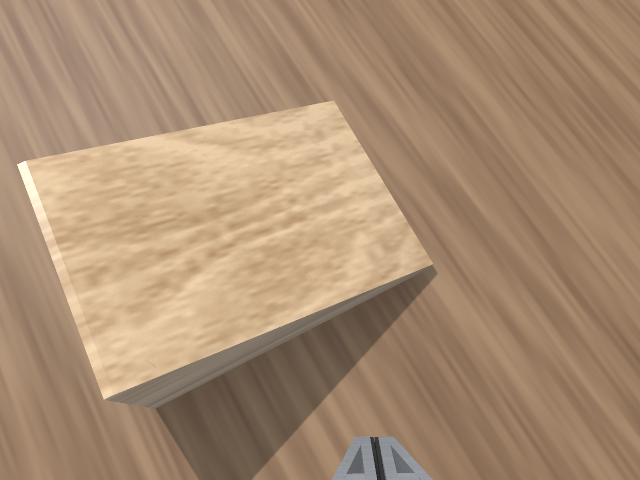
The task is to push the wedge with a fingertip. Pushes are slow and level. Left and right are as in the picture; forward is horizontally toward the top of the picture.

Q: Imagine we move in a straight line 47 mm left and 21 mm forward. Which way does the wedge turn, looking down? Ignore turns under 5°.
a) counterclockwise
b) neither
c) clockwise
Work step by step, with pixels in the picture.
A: The push goes from [373, 454] to [169, 358].
In the picture, it goes mostly left.
The center of mass is at [206, 247]. Projected to the push's height, it's at [203, 242].
The push's line passes below the center of mass.
Pushing left, below the center of mass, turns it clockwise.
Answer: c

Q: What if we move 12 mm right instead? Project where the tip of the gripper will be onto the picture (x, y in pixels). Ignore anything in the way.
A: [428, 454]

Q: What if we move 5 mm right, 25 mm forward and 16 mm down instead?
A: [385, 352]

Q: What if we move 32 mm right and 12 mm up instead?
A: [541, 456]
